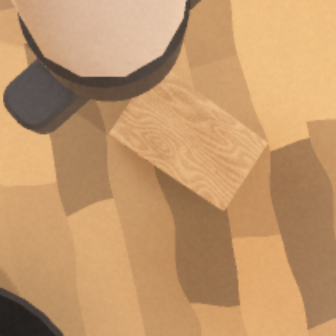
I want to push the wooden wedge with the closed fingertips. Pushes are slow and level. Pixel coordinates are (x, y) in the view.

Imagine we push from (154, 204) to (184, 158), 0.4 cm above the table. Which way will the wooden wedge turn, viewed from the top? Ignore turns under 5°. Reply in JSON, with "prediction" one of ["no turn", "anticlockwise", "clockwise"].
{"prediction": "anticlockwise"}
